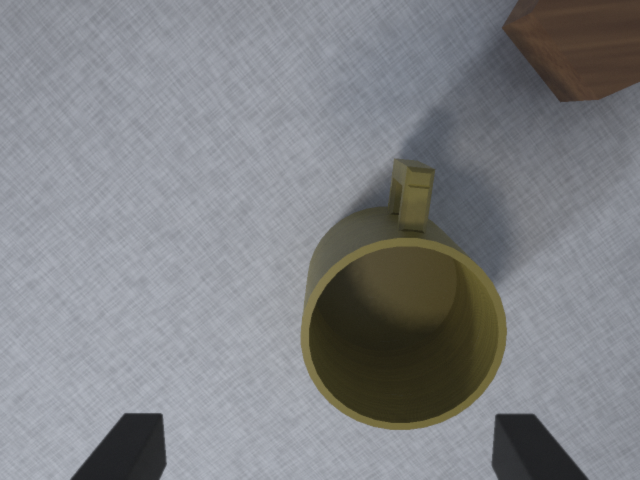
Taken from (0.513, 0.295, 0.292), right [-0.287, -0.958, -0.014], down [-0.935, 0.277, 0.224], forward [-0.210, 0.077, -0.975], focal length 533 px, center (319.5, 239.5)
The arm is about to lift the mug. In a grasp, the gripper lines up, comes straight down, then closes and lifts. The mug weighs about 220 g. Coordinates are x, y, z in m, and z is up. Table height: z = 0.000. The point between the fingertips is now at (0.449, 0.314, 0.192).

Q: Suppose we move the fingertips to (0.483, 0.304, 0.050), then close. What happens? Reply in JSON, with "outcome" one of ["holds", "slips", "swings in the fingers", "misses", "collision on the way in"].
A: {"outcome": "collision on the way in"}

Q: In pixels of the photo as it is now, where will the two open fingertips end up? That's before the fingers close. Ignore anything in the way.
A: (251, 187) and (403, 186)

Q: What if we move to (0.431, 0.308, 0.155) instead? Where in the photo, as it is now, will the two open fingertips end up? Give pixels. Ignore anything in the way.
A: (243, 412) and (485, 413)

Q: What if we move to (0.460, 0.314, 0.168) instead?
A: (178, 345) and (454, 346)
